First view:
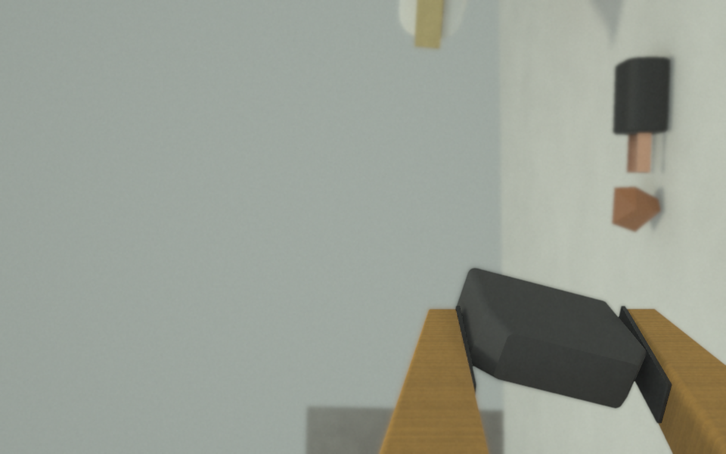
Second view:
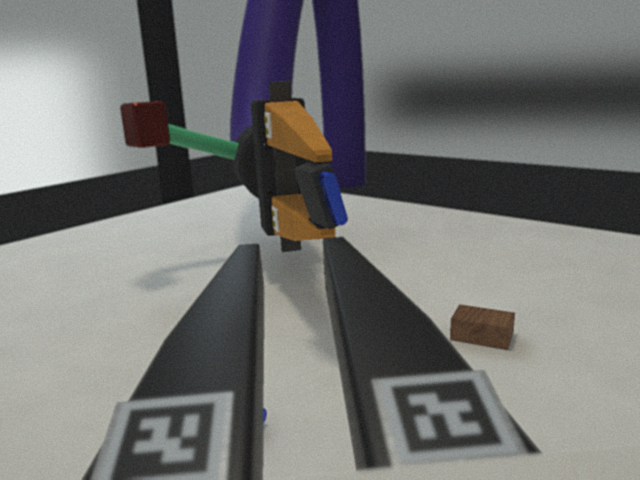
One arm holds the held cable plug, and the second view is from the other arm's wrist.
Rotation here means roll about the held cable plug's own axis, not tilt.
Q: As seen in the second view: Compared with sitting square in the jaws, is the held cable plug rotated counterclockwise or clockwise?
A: Counterclockwise
